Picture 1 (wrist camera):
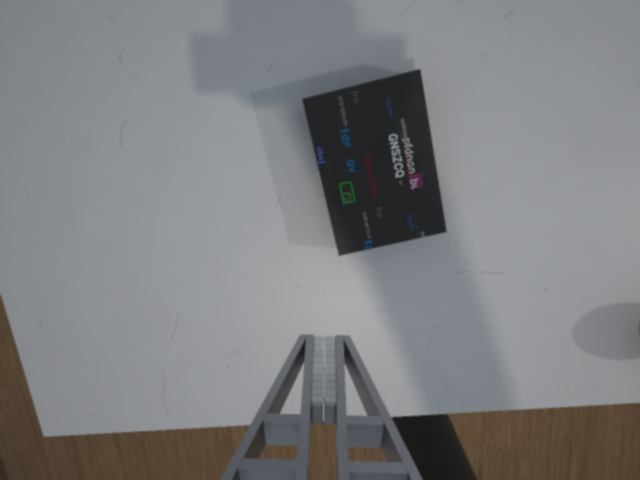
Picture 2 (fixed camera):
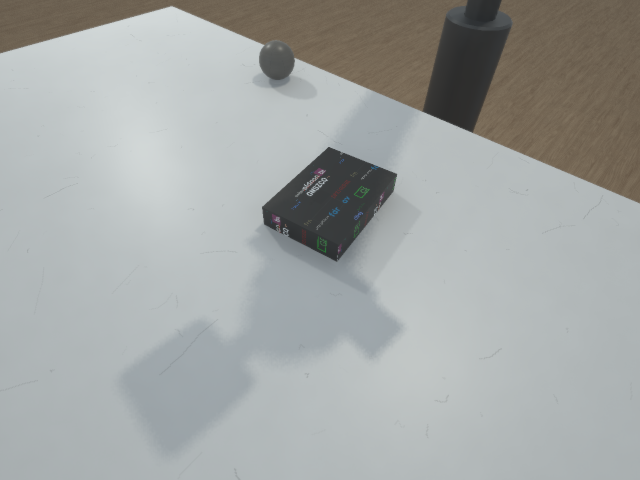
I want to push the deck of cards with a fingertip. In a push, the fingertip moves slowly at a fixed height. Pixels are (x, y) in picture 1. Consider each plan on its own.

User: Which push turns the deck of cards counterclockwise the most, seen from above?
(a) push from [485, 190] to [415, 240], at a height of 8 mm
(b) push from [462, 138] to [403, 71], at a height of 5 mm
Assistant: (b)

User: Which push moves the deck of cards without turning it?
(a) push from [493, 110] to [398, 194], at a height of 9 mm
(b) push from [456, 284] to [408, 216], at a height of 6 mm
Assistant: (b)

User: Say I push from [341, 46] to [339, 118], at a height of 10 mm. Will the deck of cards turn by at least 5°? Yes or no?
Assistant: Yes

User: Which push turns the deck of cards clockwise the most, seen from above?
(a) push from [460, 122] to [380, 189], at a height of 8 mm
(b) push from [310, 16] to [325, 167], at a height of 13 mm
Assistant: (a)

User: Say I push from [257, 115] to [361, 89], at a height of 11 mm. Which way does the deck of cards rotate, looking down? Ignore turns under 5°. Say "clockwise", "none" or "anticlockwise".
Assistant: clockwise

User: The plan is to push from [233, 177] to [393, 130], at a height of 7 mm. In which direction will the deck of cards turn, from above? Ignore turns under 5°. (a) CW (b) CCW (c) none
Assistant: a

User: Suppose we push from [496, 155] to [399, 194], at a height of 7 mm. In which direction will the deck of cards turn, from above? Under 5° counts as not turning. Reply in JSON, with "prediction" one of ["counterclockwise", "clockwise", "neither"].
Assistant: {"prediction": "clockwise"}

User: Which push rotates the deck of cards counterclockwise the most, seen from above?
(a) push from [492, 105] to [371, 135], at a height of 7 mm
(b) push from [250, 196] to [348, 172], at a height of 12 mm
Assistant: (a)
